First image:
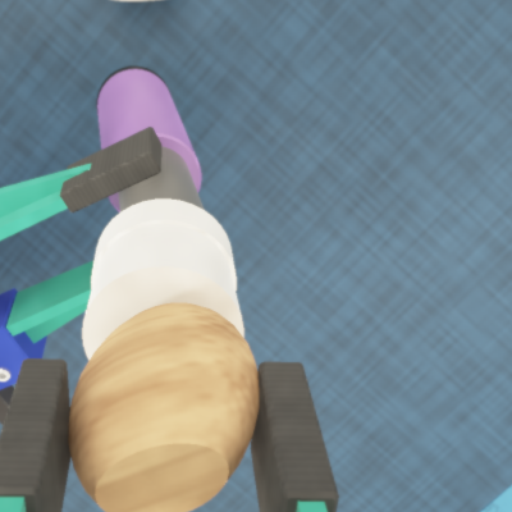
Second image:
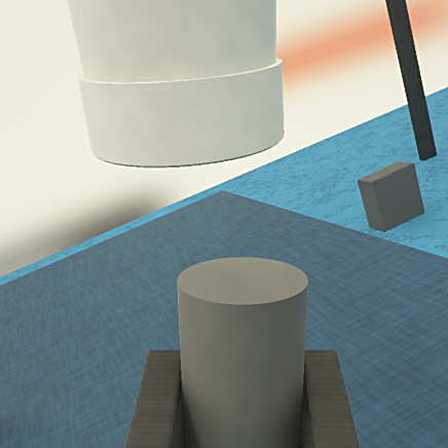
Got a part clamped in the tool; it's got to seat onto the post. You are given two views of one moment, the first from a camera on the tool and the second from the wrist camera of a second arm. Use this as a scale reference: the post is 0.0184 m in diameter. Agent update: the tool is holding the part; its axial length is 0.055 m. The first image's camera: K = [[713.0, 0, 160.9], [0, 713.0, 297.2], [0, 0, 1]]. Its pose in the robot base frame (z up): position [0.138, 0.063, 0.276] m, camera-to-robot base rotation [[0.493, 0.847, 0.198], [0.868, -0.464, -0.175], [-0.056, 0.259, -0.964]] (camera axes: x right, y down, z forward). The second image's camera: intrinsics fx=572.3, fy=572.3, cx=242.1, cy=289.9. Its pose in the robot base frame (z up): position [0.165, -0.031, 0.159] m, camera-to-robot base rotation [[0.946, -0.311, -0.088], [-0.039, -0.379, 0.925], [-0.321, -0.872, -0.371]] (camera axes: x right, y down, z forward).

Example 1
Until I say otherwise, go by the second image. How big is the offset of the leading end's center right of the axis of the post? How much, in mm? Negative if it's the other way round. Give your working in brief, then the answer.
Leading end at [188, 141], post at [242, 278]
Gap along the axis ≈ 18.9 mm
Pushed straight on, it lands at [193, 278]
Its miss has a component of 49.0 px left
Scale that way ≈ 7.11 px/mm
Offset = 49.0 / 7.11 = 6.9 mm
Answer: -6.9
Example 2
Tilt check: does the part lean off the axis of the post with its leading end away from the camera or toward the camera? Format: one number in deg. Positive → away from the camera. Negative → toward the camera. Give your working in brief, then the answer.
If it were straight, the part would be seen about 82° from end-on
It's seen about 77° from end-on
Its back end leans 82 - 77 = 5° toward the camera, so its leading end points away from the camera
Answer: 5
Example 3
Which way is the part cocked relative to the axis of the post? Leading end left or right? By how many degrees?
4° right
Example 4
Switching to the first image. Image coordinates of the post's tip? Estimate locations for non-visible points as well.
[169, 243]
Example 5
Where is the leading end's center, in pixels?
[164, 261]
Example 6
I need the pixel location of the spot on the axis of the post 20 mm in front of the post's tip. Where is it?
[182, 293]
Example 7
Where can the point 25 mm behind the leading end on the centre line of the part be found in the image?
[163, 339]
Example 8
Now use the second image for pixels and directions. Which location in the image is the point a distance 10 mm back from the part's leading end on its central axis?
[179, 57]
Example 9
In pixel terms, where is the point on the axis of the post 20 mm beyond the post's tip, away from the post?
[242, 132]
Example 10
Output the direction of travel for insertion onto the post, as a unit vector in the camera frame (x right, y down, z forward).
[0.00, 0.93, 0.38]
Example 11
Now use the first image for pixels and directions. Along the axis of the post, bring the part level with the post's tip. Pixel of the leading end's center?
[153, 217]
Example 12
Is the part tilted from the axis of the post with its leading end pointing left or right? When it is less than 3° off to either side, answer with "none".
right
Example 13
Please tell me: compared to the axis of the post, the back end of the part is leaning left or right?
left
